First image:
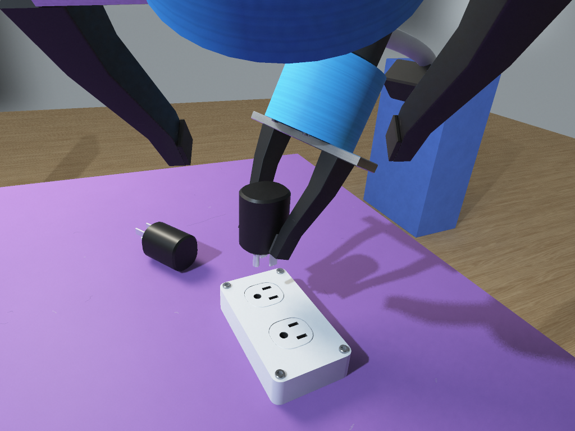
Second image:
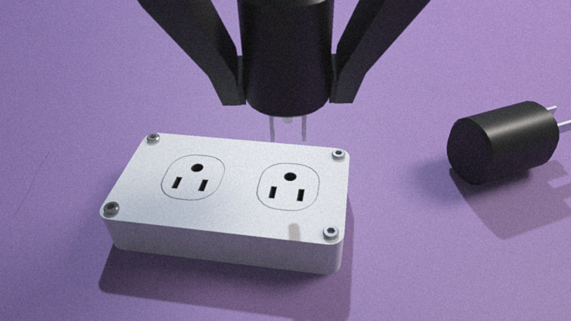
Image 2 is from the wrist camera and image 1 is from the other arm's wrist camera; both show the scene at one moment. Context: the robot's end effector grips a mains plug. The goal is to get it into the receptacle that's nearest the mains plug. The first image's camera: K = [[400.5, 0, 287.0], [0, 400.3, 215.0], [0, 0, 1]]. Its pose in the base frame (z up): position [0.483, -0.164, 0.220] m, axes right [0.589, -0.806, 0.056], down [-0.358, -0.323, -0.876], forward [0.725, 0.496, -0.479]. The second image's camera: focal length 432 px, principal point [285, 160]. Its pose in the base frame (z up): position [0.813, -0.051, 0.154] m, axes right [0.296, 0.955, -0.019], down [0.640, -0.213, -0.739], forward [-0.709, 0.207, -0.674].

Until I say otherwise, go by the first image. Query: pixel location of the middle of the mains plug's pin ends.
[262, 263]
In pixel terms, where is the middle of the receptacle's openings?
[264, 294]
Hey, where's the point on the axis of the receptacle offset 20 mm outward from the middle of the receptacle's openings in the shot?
[264, 274]
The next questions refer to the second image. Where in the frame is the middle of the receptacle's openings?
[288, 185]
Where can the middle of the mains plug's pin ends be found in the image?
[288, 129]
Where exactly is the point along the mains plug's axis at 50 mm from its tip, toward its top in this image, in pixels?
[285, 12]
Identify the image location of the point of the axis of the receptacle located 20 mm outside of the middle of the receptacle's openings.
[287, 152]
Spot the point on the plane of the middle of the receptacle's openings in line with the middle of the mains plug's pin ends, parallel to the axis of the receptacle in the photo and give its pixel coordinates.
[289, 182]
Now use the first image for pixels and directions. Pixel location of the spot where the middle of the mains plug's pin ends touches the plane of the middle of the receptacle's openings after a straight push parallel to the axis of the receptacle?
[261, 295]
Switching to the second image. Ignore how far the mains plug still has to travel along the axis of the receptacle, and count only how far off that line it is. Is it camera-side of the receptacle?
No.
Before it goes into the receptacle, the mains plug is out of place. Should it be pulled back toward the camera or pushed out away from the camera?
Pulled back
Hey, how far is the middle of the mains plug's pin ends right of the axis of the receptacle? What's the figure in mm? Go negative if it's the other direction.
0.4
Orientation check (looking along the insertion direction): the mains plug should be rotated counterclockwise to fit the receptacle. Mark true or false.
False
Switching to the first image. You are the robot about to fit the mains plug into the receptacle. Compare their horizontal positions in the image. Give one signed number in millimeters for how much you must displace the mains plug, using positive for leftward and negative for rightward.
-2.0 mm
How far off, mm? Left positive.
2.0 mm
